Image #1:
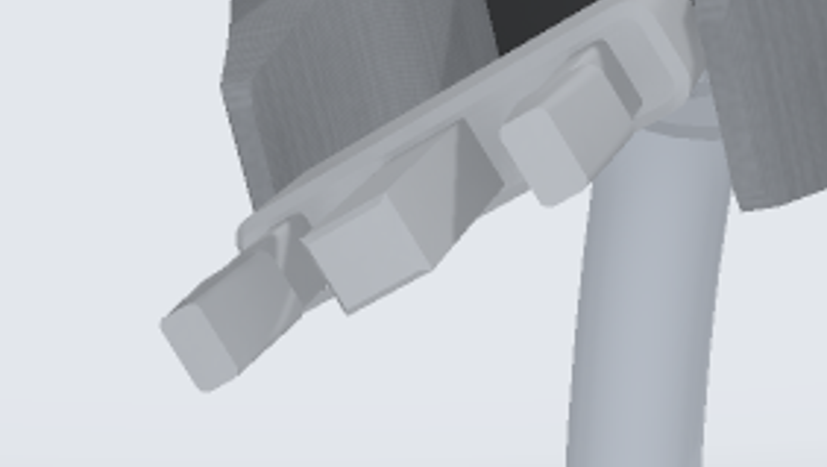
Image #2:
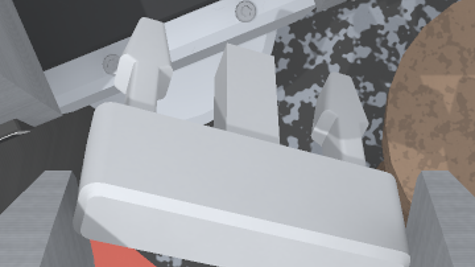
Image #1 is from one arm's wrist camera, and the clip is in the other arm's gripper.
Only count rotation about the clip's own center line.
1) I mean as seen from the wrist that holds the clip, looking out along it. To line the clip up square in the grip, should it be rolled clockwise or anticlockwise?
anticlockwise
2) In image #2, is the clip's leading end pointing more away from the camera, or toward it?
away
